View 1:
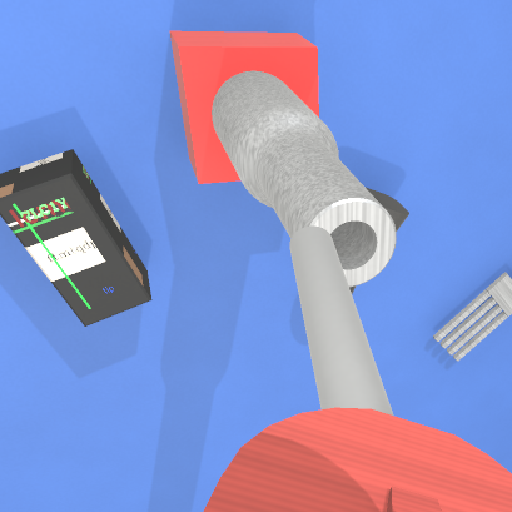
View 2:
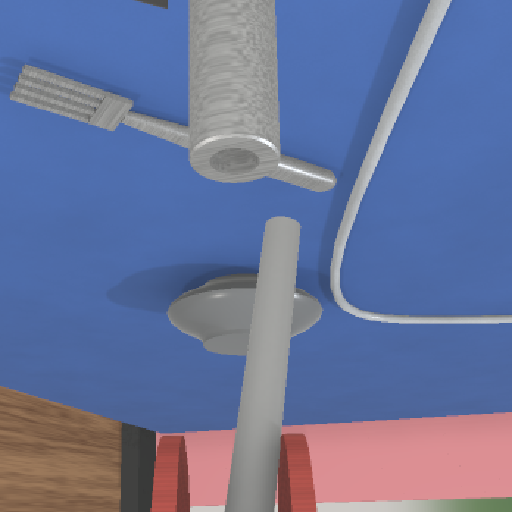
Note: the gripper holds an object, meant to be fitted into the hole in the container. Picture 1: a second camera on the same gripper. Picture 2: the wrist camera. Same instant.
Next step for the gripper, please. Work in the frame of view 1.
Tilt the object's back end 8° to the right and 5° toward the top of the picture, pivoting on its leading end. Shift the object 10.3 mm to the right and 11.4 mm toward the bottom of the picture. Then push it straight in.
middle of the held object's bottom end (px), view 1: (311, 244)
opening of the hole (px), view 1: (352, 245)
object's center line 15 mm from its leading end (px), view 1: (334, 328)
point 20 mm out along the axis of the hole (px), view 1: (401, 313)
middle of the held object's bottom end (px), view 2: (283, 225)
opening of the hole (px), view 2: (234, 161)
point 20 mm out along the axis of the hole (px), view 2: (236, 274)
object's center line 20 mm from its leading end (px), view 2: (267, 358)
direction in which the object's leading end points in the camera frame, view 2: [0.12, -0.94, 0.31]
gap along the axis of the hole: 18.2 mm
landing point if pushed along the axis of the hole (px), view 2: (279, 111)
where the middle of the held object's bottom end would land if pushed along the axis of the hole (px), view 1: (275, 186)
